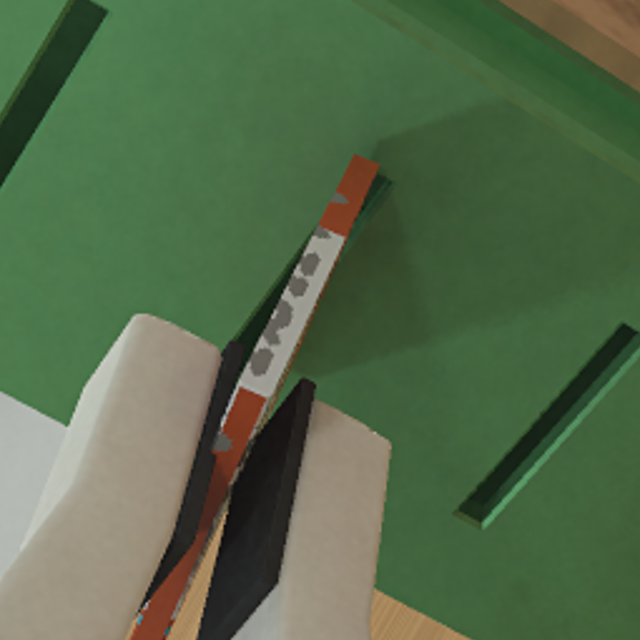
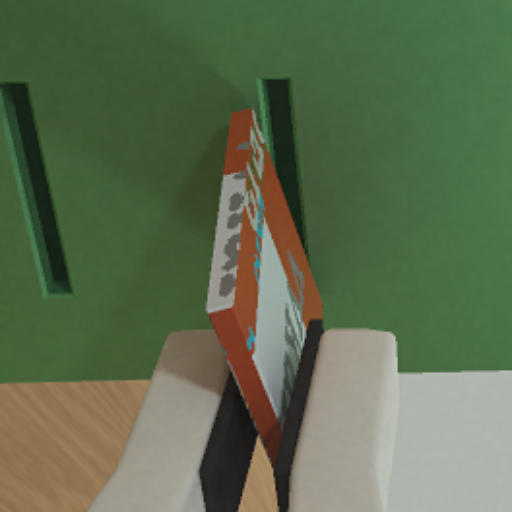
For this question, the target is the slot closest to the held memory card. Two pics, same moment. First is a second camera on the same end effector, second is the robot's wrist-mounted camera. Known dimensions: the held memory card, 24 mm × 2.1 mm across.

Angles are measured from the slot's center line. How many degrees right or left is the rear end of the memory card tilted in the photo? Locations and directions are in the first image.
5.4° left.
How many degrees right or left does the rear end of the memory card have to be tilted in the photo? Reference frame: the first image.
5.4° right.
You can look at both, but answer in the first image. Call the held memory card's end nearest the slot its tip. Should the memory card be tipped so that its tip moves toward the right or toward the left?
Its tip should move toward the left.
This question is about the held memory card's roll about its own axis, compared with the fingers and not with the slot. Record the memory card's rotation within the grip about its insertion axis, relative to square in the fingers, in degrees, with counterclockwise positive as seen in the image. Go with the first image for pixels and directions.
+11.5°
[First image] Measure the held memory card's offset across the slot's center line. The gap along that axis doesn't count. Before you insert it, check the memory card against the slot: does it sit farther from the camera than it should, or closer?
Closer
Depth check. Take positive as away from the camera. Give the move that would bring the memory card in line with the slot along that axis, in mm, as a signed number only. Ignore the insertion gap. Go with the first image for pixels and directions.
+1.6
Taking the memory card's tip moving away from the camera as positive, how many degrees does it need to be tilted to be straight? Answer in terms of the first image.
-1.8°
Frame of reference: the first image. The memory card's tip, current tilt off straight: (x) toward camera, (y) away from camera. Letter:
y
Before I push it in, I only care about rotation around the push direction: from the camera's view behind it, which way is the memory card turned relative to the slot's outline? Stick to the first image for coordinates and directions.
Counterclockwise
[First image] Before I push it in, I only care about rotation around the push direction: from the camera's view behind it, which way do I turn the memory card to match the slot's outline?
Clockwise
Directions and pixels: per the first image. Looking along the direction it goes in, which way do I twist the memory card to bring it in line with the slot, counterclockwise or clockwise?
Twist it 11.5° clockwise.
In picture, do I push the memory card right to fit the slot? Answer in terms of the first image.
No
